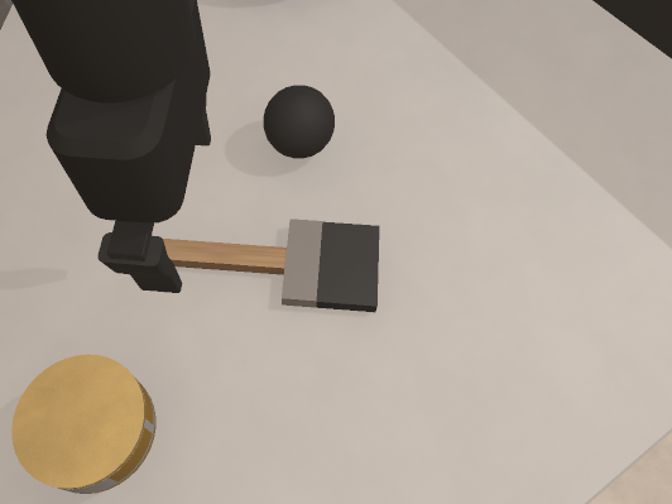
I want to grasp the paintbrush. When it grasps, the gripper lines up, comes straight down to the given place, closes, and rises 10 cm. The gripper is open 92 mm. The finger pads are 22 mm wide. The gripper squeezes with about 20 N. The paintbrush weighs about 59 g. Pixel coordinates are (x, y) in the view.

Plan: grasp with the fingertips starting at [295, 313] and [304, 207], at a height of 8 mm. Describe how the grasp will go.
It's held firmly, and lifts cleanly.
